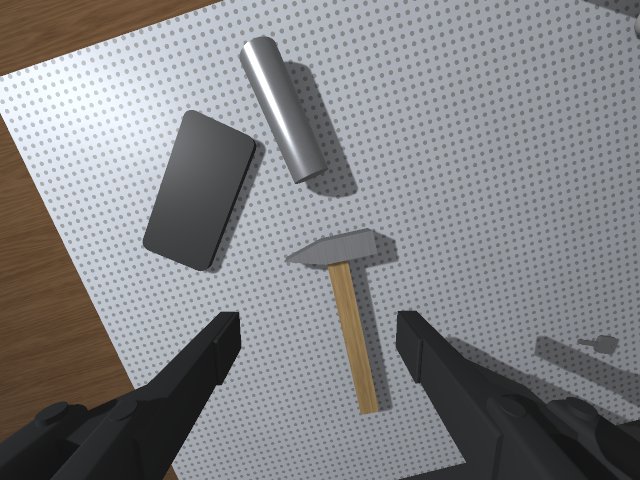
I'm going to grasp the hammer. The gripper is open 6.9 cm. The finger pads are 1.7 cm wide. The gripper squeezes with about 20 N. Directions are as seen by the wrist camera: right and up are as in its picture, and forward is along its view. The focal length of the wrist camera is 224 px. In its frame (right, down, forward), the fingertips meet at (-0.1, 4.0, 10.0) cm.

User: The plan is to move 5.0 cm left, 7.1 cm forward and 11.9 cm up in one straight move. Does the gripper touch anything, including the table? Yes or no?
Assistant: No

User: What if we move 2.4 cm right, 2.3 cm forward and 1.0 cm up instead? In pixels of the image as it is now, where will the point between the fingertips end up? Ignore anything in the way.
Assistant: (362, 294)

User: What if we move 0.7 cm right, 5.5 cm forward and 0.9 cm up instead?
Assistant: (328, 284)

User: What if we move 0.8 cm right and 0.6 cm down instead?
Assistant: (336, 341)

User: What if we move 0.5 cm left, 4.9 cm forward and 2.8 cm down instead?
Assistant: (312, 342)
